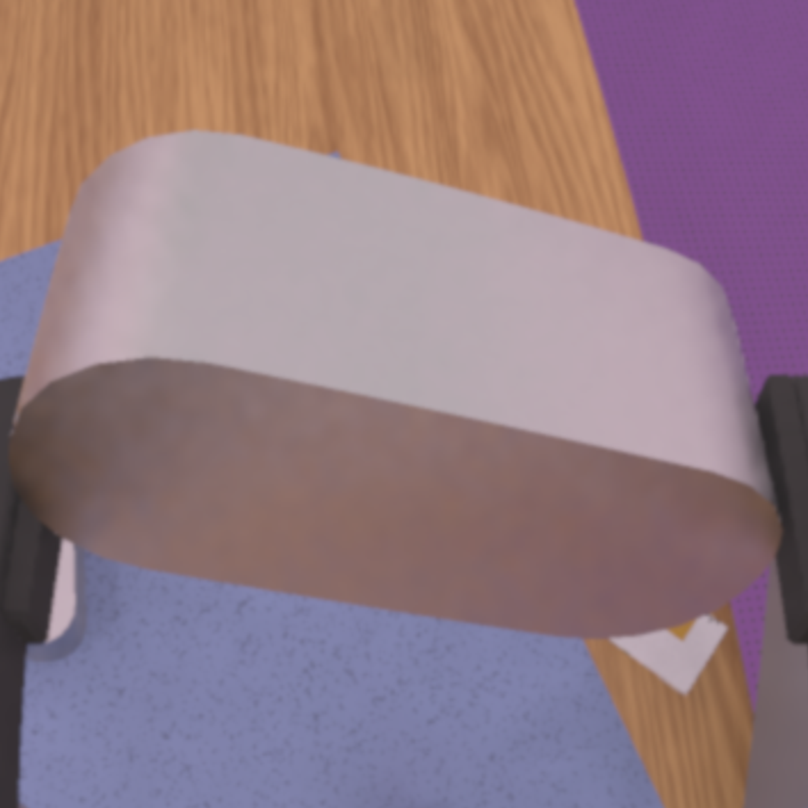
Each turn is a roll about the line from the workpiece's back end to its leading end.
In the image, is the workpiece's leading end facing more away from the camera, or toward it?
Away
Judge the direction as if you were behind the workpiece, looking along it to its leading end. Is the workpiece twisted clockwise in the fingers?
Yes
